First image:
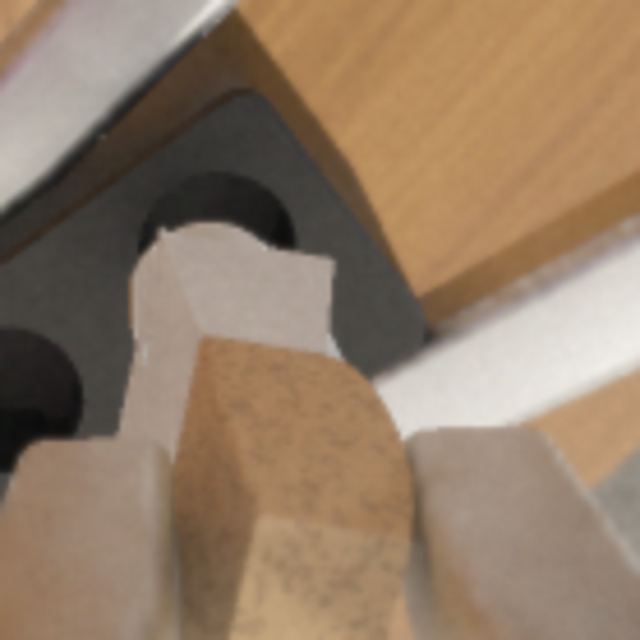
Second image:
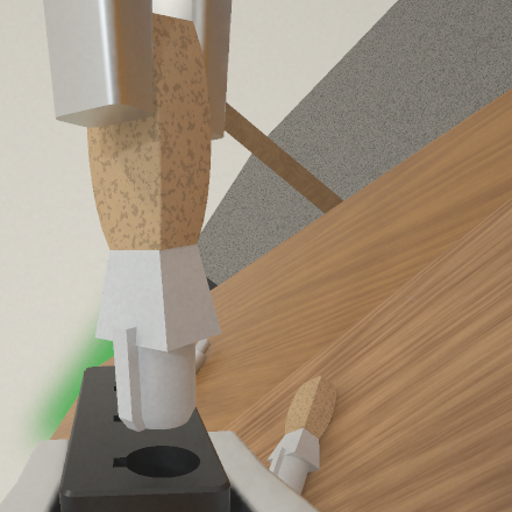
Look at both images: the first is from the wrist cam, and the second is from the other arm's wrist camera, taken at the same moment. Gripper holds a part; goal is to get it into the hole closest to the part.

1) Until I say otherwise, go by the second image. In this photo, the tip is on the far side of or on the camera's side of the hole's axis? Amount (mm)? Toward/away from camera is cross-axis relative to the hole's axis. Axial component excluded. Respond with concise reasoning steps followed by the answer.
The second image: tip at (160, 417), hole at (161, 460)
The first image: tip at (203, 289), hole at (217, 248)
Let g be the gap along the axis, d the offset away from the second image's camera, and s the offset to the right in the second image
s ≈ -0.1 mm
In the second image it looks 7.6 mm out along the axis: 0.91 g + 0.43 d = 7.6
In the first image it looks -1.8 mm across the axis (right is positive): -0.94 d - 0.34 s = -1.8
Solving: g = 7.4 mm, d = 2.0 mm
Final answer: 2.0 mm to the far side

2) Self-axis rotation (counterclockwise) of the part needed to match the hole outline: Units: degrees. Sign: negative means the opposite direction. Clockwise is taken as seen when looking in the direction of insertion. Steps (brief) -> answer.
Across its tip, its midline runs from (140, 411) to (182, 425)
Matched to the hole, that would run from (158, 407) to (162, 429)
So it's rolled about 42° counterclockwise
Final answer: -42

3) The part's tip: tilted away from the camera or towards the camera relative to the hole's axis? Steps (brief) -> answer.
If it were straight, the part would be seen about 69° from end-on
It's seen about 67° from end-on
Its tail end leans 69 - 67 = 2° towards the camera, so its tip points away from the camera
Final answer: Away

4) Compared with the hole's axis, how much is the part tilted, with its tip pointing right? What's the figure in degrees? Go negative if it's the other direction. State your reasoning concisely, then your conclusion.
Tip at (160, 417)
30 mm back along its center line: (152, 244)
If it were straight, that would be at (156, 243)
The difference has a component of 3.8 px left
At about 6.28 px/mm, that's 3.8 / 6.28 = 0.6 mm
Its tail end leans asin(0.6 / 30) = 1° that way, so its tip points right
Final answer: 1
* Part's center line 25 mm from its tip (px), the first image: (239, 398)
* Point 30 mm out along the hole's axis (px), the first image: (244, 372)
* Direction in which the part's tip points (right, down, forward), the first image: [-0.07, -0.29, 0.96]
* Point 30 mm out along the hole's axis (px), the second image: (158, 292)
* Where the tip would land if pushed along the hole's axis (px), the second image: (161, 456)
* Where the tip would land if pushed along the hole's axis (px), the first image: (198, 262)

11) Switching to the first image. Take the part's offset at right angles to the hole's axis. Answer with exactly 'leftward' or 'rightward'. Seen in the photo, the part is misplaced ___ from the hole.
leftward

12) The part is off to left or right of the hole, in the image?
Left
